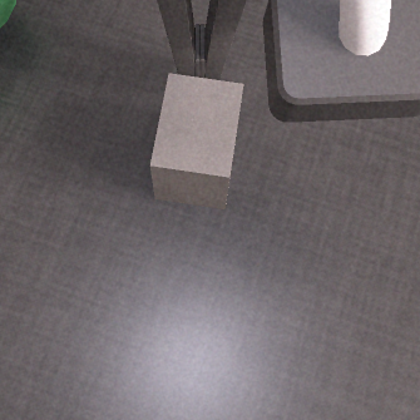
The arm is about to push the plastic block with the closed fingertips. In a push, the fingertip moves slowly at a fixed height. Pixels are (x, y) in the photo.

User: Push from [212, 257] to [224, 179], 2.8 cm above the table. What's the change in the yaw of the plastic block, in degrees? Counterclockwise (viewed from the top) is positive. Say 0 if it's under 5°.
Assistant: 13
